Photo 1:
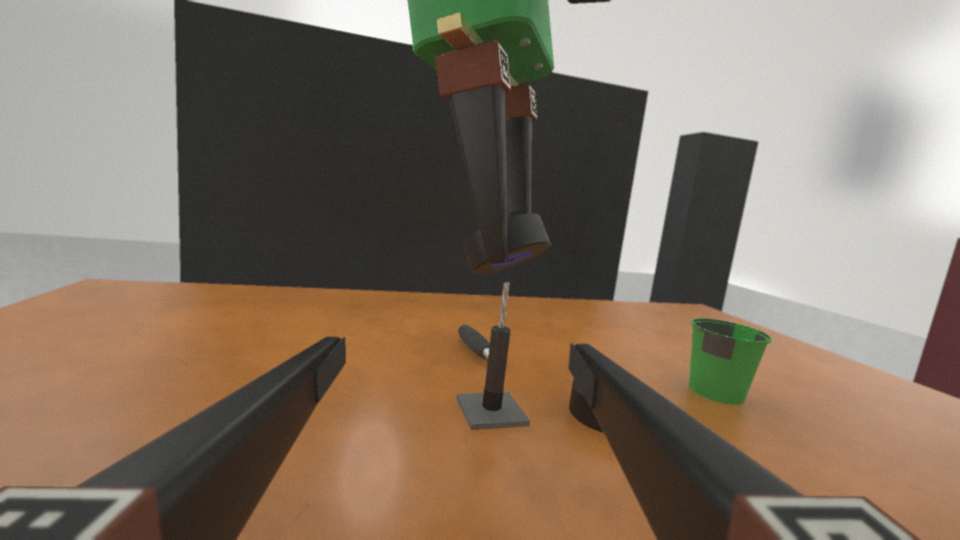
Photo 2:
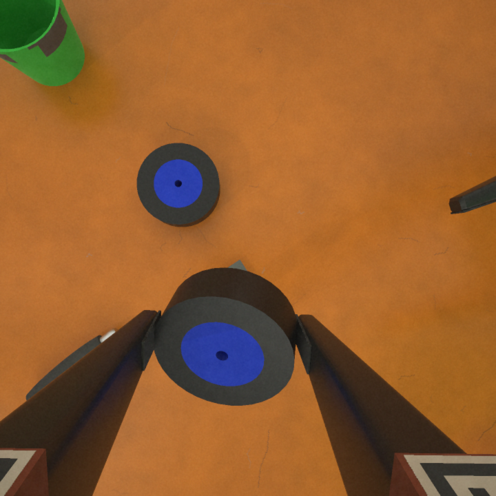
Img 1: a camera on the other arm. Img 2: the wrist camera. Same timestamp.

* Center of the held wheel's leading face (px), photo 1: (511, 259)
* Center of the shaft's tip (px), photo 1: (506, 282)
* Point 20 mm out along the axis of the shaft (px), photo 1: (511, 245)
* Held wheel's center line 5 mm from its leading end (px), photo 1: (508, 251)
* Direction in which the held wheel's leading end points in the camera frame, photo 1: [0.33, 0.93, -0.18]
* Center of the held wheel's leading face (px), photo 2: (232, 321)
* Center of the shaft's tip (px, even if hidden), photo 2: (231, 319)
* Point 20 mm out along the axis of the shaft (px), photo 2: (232, 329)
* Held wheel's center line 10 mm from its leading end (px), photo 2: (226, 341)
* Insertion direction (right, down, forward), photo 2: [-0.04, 0.04, 1.00]
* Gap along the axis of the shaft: 12.7 mm
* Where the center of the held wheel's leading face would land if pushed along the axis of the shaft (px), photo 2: (232, 316)
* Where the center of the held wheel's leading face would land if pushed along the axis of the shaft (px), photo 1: (509, 282)
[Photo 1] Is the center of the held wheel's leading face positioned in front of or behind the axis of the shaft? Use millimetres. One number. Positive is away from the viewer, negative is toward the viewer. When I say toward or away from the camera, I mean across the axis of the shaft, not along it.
-0.5
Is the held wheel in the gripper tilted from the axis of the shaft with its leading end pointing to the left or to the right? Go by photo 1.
Right
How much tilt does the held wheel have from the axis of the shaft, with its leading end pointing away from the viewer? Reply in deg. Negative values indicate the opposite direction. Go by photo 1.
-20
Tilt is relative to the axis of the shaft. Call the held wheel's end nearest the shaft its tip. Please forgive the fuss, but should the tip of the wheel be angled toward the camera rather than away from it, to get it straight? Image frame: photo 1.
No
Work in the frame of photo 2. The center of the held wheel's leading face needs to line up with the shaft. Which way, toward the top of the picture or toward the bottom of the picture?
Down
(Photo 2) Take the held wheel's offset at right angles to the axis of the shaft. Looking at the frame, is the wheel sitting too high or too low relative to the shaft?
Too high
